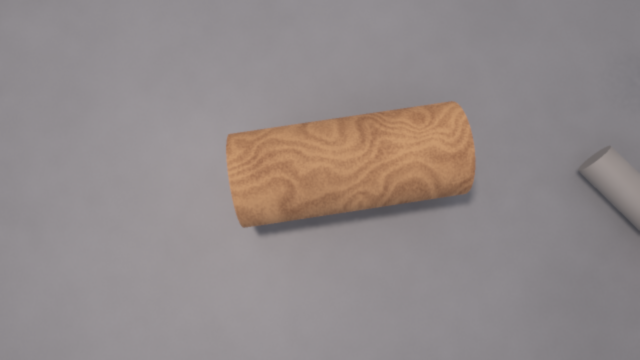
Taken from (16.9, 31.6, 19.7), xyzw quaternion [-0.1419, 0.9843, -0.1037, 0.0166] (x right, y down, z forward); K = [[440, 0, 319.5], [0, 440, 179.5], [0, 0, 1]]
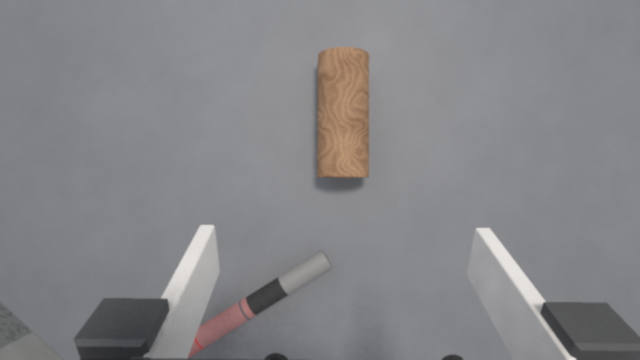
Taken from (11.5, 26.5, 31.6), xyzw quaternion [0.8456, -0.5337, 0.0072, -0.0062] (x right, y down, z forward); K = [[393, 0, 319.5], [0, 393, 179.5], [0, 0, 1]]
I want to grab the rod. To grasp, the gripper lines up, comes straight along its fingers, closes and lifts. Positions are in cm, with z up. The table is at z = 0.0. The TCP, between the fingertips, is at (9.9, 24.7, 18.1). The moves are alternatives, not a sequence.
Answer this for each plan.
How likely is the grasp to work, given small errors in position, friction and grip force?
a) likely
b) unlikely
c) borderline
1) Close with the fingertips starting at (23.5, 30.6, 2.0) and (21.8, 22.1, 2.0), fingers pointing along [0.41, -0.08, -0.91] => b
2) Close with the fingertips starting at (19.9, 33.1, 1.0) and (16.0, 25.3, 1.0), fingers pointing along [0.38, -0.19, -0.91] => b
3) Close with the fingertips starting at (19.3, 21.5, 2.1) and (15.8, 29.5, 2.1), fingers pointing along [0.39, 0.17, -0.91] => a
